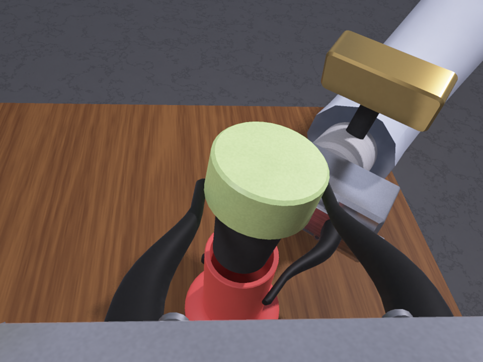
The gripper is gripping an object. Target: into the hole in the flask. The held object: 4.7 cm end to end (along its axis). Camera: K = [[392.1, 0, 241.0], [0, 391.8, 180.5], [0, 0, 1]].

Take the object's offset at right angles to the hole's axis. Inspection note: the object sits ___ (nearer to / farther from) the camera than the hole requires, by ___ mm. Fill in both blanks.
Nearer to, 4.0 mm

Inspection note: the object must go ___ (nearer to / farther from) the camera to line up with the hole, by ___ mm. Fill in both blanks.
Farther from, 4.0 mm

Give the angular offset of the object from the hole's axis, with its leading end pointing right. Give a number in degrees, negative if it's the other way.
-5

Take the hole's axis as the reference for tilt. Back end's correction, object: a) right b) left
b

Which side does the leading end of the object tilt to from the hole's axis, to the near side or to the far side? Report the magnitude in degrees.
near side, 6°

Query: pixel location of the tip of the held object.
[240, 248]

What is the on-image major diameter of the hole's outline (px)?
64 px

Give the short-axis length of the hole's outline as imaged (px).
57 px

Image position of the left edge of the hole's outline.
[210, 247]

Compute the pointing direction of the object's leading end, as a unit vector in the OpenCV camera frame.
[-0.20, 0.70, 0.69]

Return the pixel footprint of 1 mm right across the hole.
2.5

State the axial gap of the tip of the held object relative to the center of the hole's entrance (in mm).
9.9 mm

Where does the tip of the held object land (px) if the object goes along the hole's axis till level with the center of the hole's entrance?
[238, 261]

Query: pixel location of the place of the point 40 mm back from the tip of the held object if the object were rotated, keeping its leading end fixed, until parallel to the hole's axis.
[252, 181]
